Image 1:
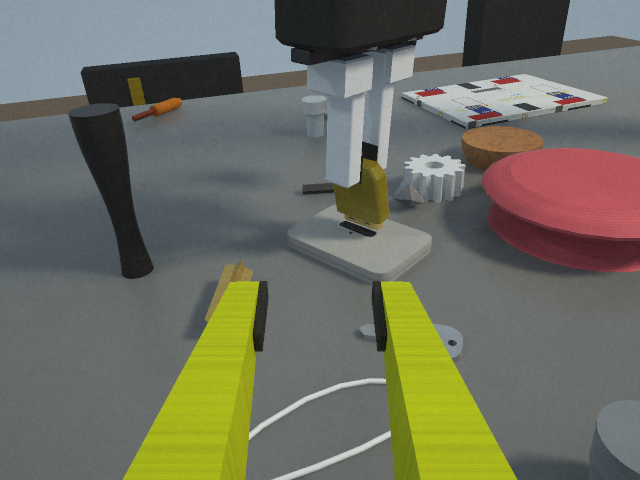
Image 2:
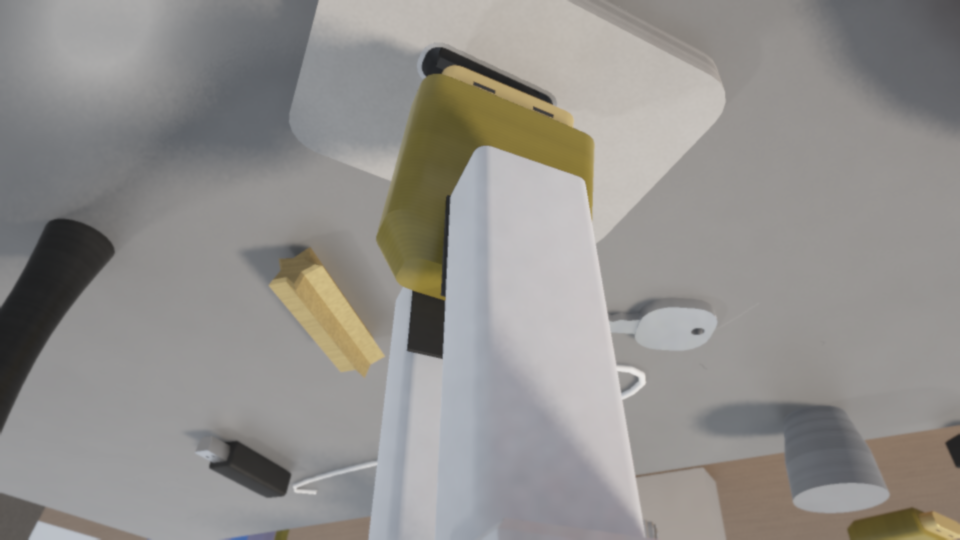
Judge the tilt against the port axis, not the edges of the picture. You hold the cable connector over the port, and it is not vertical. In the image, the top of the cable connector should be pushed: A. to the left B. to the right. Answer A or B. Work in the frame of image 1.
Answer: B
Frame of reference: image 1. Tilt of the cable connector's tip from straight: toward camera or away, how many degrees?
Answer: Away, 7°
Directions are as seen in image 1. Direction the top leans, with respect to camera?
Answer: Toward the camera.
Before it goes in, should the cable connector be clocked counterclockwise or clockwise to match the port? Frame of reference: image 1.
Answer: clockwise
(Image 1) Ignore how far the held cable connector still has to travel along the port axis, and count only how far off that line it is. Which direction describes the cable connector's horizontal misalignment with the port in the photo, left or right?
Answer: Right
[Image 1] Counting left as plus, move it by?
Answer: 3.8 mm
